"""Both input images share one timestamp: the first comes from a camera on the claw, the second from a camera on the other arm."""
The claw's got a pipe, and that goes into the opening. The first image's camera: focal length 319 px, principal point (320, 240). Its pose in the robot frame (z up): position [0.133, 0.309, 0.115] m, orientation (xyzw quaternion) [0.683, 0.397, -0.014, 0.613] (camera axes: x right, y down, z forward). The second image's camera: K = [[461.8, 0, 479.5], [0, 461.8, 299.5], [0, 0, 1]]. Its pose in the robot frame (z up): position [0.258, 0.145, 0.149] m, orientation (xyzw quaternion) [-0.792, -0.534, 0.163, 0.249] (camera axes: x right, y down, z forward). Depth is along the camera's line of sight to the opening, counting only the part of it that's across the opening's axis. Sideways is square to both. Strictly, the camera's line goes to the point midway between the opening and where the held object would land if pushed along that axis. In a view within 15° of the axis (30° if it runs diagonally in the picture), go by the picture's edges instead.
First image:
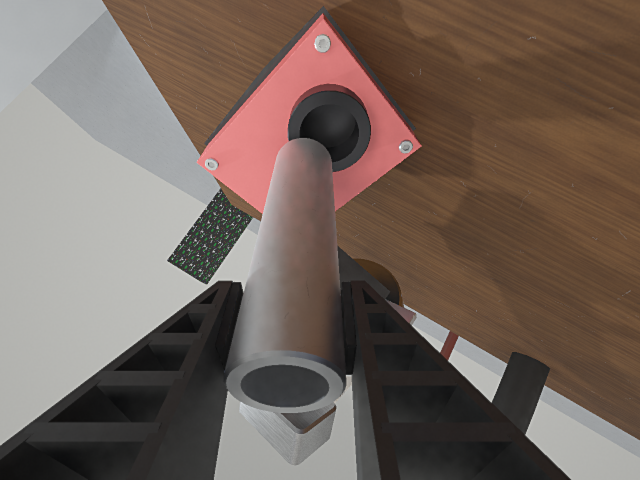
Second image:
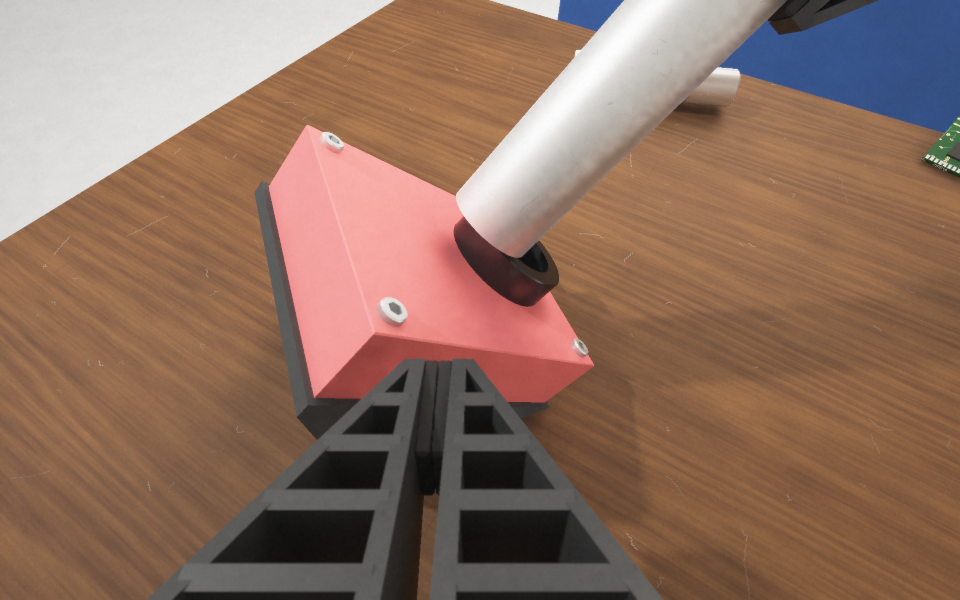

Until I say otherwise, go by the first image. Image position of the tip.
(303, 165)
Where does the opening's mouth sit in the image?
(329, 135)
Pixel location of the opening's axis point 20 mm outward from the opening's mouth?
(330, 155)
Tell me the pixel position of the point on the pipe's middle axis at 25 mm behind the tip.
(301, 194)
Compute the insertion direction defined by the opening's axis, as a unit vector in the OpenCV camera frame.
[0.00, -0.64, 0.77]
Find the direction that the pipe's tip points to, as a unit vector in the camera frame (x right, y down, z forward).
[0.00, -0.63, 0.78]
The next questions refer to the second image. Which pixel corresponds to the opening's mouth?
(519, 241)
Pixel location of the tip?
(490, 223)
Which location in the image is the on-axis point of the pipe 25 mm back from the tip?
(555, 155)
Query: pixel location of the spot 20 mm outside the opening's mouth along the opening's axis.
(566, 194)
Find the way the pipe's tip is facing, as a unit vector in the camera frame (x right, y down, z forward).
[-0.65, 0.63, 0.43]
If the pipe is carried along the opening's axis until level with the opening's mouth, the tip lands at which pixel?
(485, 229)
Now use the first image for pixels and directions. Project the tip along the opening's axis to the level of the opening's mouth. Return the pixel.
(304, 163)
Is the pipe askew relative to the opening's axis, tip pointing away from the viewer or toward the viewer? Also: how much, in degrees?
1° away
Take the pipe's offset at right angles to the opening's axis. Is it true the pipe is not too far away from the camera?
No
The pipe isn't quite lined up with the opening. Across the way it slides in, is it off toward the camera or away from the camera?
away
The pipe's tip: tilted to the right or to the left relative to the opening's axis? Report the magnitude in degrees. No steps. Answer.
0°
